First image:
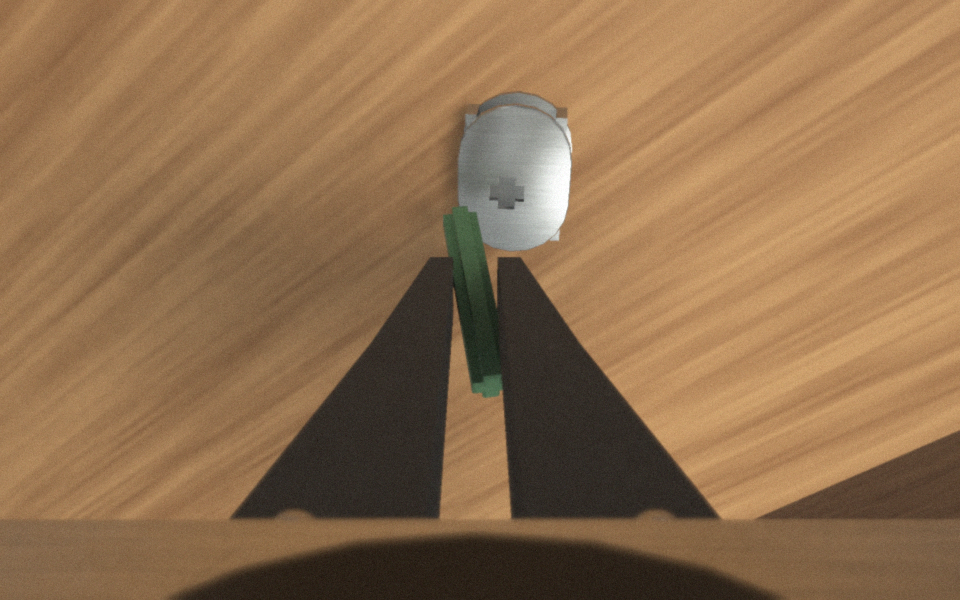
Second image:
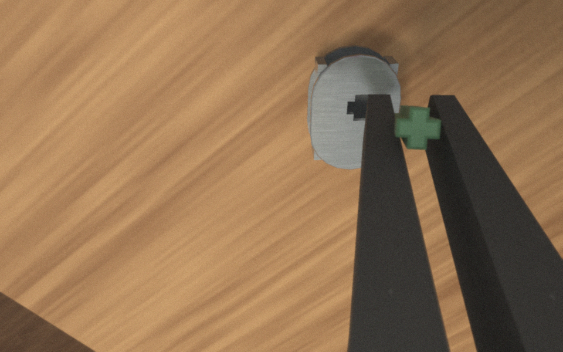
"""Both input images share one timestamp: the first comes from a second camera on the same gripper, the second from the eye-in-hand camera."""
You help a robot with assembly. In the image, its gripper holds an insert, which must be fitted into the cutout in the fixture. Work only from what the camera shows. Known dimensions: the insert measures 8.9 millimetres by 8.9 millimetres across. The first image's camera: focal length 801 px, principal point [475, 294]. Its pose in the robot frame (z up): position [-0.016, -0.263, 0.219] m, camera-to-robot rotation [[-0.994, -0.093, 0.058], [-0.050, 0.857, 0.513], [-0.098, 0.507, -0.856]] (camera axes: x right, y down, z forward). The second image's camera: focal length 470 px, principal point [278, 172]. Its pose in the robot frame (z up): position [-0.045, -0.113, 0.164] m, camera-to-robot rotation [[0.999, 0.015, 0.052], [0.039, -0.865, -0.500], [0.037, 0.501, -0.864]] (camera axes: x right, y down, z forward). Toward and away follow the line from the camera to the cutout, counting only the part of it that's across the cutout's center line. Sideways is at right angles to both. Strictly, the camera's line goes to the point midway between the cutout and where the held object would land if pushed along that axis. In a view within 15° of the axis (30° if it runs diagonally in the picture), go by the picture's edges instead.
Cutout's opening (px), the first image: [506, 193]
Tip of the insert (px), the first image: [459, 216]
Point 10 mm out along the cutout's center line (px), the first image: [504, 208]
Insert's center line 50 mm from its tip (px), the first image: [489, 375]
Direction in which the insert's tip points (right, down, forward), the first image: [-0.15, -0.78, 0.61]
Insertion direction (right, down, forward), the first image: [0.10, -0.51, 0.86]
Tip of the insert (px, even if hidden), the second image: [405, 119]
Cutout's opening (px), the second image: [360, 107]
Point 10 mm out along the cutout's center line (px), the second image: [366, 119]
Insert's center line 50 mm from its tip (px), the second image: [417, 127]
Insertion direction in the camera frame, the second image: [-0.04, -0.50, 0.86]
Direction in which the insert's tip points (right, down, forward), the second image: [0.21, -0.15, 0.97]
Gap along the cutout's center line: 13.7 mm
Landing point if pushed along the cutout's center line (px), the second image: [394, 103]
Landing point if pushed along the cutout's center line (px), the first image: [464, 195]

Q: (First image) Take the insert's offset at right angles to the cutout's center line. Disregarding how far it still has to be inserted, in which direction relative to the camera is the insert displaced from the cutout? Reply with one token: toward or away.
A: away

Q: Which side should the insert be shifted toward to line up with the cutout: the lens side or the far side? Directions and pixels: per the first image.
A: the lens side

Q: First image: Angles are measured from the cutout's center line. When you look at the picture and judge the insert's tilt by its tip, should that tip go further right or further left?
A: The tip should go further right.

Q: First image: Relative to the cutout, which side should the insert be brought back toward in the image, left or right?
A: Right

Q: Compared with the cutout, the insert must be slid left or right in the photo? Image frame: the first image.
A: Right

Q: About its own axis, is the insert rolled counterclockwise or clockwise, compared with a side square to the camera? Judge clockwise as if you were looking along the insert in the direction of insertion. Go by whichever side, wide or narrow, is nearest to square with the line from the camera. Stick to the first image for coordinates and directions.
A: Clockwise

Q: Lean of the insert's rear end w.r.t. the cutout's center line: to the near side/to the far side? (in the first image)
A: Far side

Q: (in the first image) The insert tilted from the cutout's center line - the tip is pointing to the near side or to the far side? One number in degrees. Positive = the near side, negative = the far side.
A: 19
